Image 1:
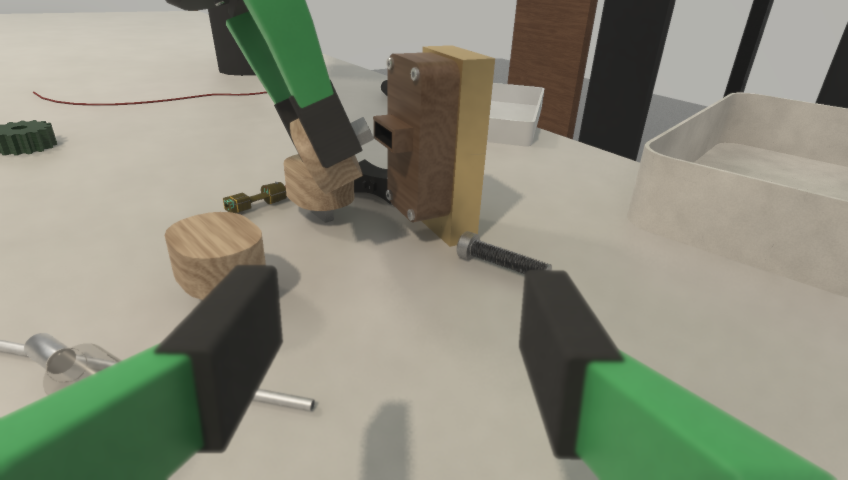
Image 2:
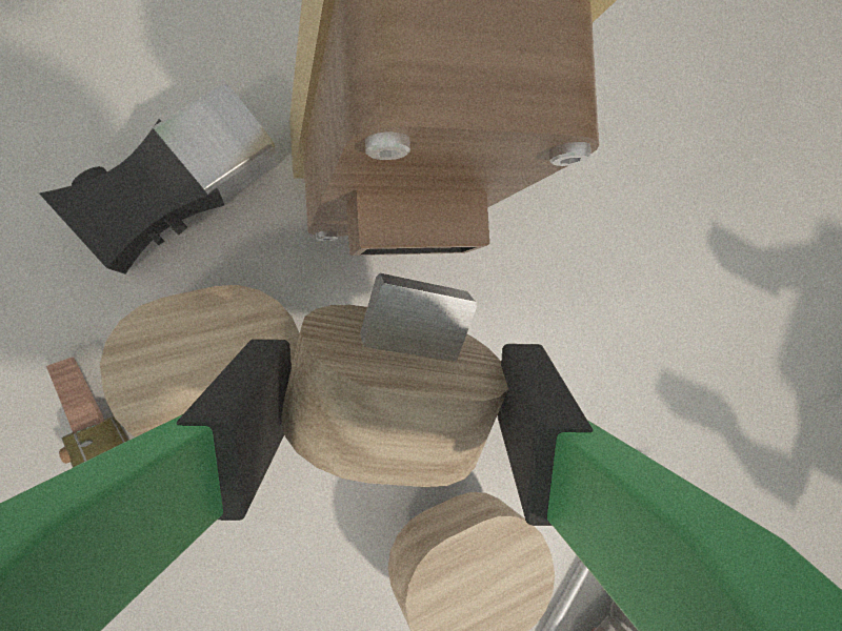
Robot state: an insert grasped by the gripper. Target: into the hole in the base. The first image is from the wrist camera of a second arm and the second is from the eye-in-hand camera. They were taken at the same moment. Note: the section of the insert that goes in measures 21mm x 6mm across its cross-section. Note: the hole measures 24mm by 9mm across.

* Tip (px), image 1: (368, 127)
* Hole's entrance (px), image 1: (382, 134)
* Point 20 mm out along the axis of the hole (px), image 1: (347, 138)
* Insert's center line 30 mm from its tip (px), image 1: (318, 153)
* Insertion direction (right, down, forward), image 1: [0.89, -0.19, 0.42]
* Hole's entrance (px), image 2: (418, 250)
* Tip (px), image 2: (428, 287)
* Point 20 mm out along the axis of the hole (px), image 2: (424, 343)
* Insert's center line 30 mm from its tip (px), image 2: (389, 406)
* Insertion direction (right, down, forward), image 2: [-0.06, -1.00, -0.01]
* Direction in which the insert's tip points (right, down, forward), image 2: [0.29, -0.89, -0.36]
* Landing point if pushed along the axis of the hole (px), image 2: (425, 247)
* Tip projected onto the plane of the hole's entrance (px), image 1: (383, 126)

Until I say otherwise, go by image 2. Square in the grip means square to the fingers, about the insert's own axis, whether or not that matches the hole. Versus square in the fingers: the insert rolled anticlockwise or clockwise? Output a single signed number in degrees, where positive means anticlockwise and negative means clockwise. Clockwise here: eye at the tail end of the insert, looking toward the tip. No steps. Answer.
-13.9

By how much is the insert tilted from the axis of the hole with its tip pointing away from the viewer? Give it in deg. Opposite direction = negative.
-22.0

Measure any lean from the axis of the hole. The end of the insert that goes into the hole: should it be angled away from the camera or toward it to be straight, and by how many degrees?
Away from the camera, 22.0°

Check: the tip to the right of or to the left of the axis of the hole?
Right

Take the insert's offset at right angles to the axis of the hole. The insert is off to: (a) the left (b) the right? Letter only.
b

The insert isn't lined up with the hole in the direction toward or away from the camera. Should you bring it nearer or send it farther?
Farther

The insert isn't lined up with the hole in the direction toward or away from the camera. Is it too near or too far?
Too near

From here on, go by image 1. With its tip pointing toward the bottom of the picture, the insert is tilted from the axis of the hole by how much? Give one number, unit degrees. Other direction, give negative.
-20.5
